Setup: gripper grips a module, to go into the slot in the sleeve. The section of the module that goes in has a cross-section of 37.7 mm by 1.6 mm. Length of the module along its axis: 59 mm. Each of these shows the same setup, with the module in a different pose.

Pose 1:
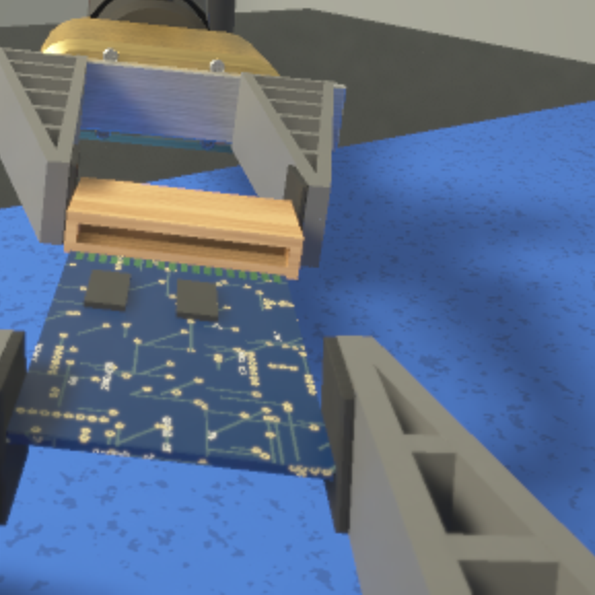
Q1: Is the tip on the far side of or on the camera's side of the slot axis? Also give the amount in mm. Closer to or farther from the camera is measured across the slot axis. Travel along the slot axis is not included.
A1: 0.6 mm to the camera's side

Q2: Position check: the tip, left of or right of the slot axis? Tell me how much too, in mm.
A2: 0.9 mm left

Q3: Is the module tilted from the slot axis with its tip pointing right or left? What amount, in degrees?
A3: 0°

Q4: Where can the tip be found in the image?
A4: [177, 266]

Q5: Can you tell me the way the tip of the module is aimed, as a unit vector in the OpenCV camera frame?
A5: [0.02, -0.19, 0.98]

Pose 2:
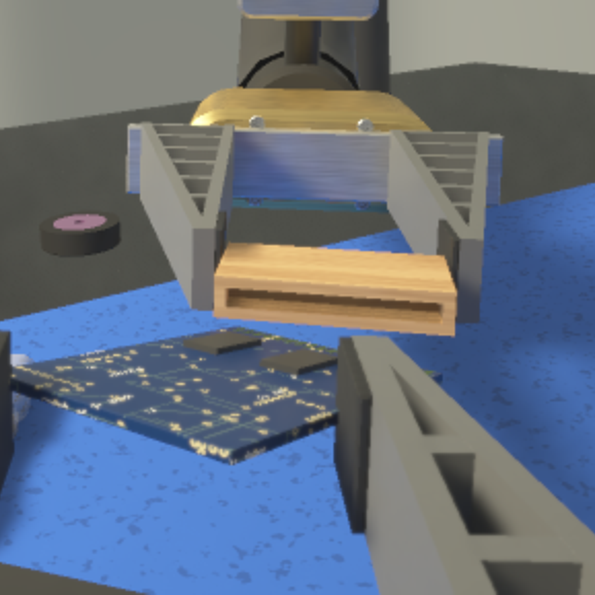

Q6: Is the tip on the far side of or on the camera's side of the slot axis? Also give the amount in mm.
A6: 0.9 mm to the far side

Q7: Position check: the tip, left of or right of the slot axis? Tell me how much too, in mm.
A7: 0.5 mm right

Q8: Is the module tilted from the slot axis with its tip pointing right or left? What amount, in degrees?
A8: 27° right

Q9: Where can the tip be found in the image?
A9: [332, 352]

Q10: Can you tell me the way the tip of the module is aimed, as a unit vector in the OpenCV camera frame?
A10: [0.61, 0.10, 0.79]

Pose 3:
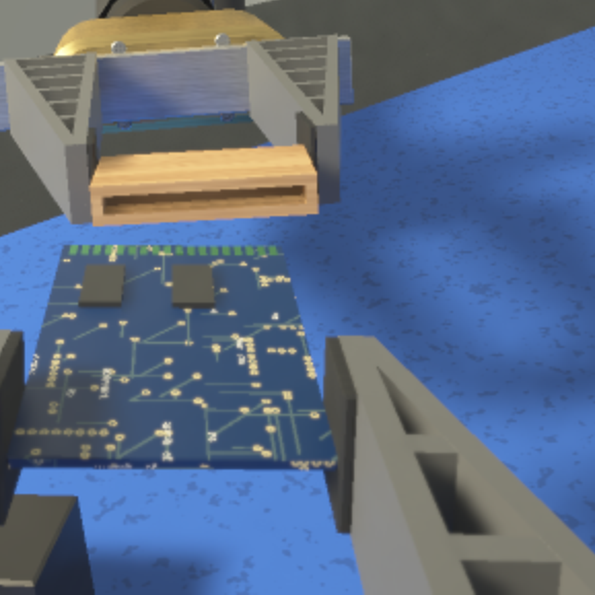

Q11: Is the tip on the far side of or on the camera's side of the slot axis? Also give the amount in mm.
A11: 2.1 mm to the far side

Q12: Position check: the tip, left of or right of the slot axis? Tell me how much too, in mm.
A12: 5.6 mm left

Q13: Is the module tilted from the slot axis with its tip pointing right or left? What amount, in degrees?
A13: 1° left

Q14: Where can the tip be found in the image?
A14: [172, 249]

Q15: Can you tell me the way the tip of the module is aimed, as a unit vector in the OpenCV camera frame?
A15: [0.00, -0.26, 0.97]

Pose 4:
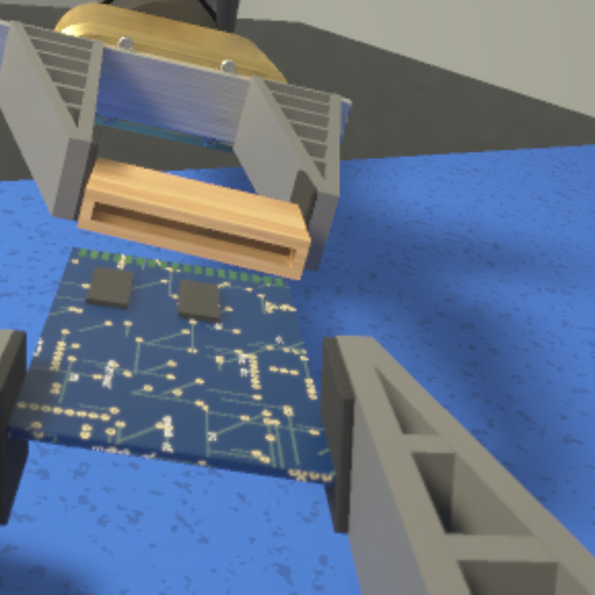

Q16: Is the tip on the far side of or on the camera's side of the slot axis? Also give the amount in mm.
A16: 0.3 mm to the camera's side

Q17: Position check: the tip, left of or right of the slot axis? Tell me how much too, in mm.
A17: 2.4 mm left

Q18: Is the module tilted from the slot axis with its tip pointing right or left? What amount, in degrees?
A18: 0°

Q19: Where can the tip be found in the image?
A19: [179, 266]

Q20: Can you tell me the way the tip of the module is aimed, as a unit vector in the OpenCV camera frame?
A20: [0.03, -0.19, 0.98]

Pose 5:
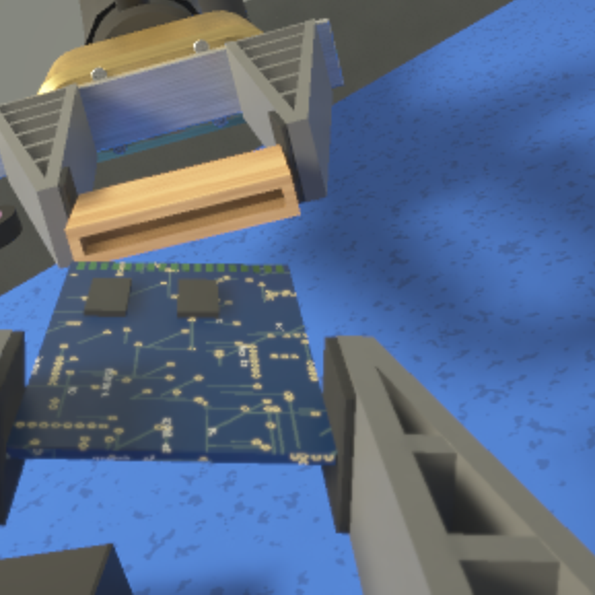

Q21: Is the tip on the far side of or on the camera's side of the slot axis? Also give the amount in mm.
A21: 2.5 mm to the far side

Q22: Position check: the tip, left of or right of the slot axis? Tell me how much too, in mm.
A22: 0.1 mm left

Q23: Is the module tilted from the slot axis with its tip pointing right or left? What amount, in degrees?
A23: 0°

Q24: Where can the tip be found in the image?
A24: [179, 266]

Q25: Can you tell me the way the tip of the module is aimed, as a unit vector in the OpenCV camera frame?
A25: [0.03, -0.19, 0.98]

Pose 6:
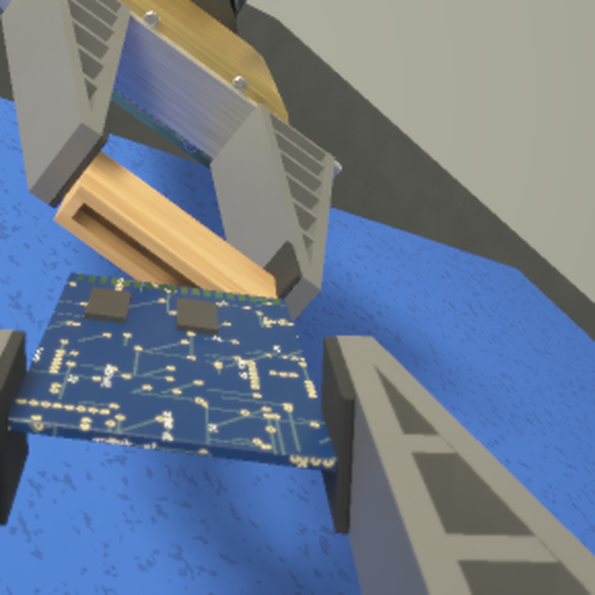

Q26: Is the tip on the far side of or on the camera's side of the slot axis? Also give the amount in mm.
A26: 1.0 mm to the far side

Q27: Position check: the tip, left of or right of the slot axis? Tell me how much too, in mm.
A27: 1.9 mm right

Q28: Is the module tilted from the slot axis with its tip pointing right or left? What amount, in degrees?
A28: 1° left

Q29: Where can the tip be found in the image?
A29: [177, 290]

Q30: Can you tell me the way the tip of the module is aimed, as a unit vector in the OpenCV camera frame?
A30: [0.02, -0.09, 1.00]

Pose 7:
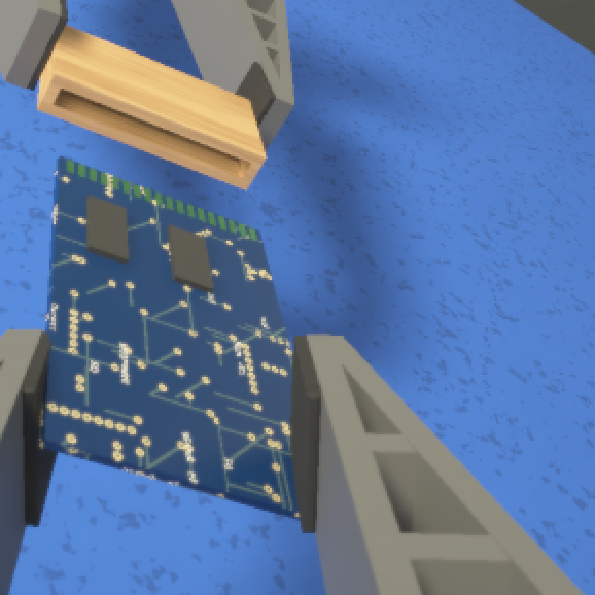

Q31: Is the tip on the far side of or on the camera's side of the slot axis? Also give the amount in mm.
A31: 0.4 mm to the camera's side

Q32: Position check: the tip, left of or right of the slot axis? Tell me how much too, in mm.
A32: 0.2 mm left

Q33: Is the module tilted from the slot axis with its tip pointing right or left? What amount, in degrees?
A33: 0°

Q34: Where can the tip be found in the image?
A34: [160, 197]

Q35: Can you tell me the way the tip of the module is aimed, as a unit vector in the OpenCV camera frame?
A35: [-0.07, -0.47, 0.88]

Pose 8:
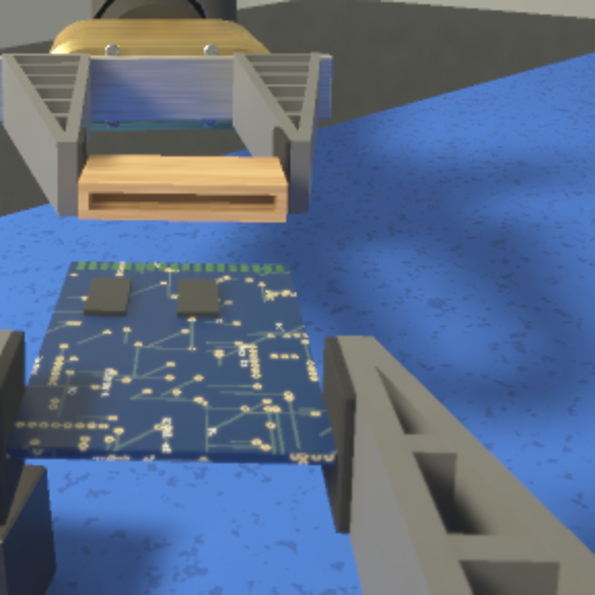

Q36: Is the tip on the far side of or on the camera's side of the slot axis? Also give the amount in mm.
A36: 0.0 mm

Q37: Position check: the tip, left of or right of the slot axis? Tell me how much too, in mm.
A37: 0.0 mm

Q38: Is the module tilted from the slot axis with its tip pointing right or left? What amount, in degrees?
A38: 0°

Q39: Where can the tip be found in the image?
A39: [179, 266]

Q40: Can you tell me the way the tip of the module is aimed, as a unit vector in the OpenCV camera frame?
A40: [0.03, -0.19, 0.98]
